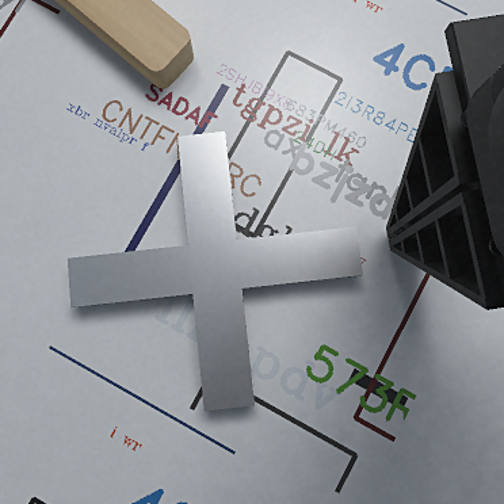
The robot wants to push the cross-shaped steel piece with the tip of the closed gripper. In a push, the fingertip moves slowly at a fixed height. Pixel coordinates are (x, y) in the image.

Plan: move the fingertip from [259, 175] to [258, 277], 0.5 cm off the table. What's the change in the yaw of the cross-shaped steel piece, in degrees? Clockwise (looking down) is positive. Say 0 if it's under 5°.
16
